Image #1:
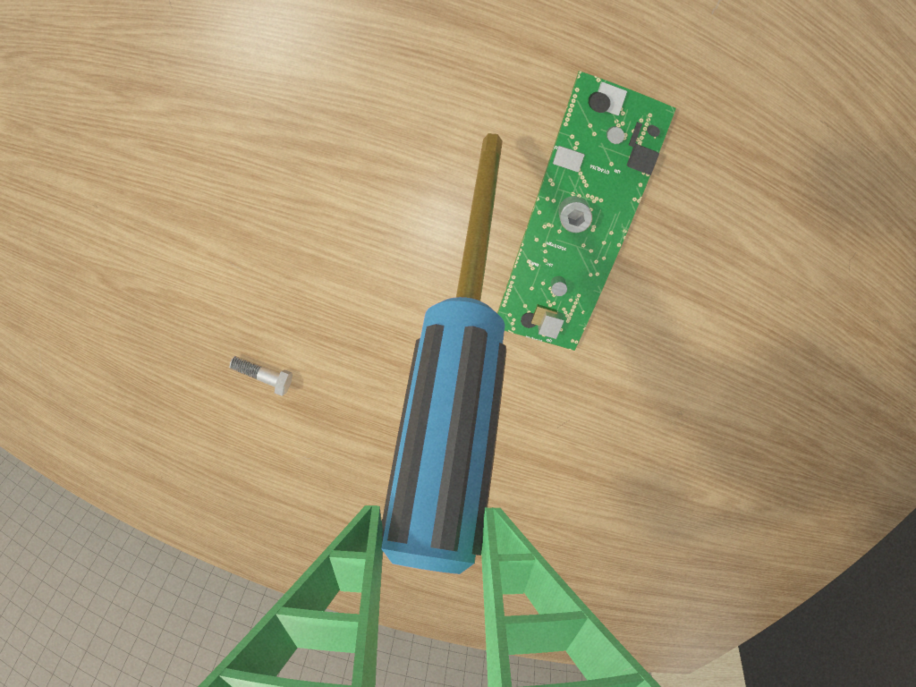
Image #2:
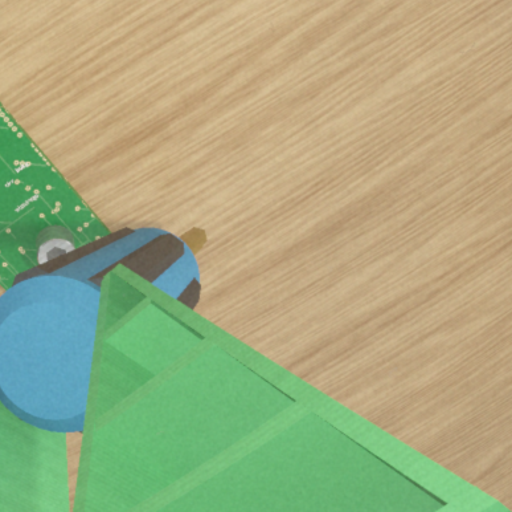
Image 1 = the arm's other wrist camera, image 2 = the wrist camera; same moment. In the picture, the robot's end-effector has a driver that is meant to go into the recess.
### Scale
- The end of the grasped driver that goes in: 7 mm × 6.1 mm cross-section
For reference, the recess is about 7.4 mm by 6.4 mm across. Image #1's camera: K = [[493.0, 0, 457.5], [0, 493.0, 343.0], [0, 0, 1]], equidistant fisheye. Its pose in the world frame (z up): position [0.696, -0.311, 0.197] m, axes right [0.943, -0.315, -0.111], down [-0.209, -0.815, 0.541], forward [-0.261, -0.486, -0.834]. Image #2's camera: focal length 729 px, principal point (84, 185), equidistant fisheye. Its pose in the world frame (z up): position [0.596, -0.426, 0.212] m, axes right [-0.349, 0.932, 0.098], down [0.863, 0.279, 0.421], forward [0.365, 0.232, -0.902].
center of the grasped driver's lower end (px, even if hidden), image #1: (492, 139)
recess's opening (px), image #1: (576, 218)
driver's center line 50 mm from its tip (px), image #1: (476, 248)
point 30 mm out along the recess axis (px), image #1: (585, 246)
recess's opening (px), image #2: (56, 256)
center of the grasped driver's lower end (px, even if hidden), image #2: (197, 237)
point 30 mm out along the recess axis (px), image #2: (63, 310)
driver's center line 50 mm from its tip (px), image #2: (169, 260)
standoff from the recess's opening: 4 mm
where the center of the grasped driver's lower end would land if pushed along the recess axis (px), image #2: (193, 230)
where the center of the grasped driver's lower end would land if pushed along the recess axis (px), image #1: (493, 137)
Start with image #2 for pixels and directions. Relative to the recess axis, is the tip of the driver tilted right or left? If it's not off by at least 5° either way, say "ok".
right
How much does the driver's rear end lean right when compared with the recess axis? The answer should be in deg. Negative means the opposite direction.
-15
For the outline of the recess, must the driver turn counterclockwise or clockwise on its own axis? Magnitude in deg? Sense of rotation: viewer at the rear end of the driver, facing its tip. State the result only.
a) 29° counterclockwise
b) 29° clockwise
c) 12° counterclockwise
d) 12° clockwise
d
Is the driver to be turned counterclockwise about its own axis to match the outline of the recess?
no
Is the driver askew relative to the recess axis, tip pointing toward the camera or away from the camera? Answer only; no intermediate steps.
away
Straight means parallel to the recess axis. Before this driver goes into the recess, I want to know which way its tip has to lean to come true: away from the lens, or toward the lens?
Toward the lens
